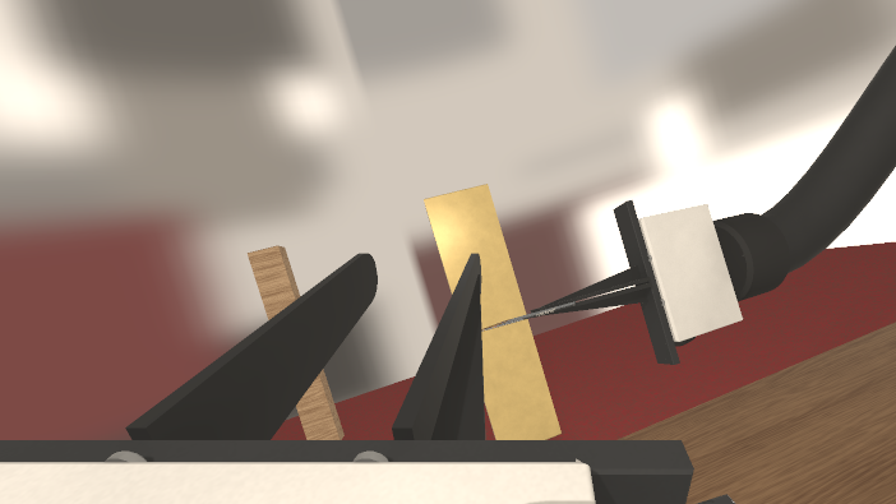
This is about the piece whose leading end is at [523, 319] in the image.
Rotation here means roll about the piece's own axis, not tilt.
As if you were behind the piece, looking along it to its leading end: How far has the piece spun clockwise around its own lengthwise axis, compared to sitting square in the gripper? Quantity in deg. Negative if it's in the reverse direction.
1
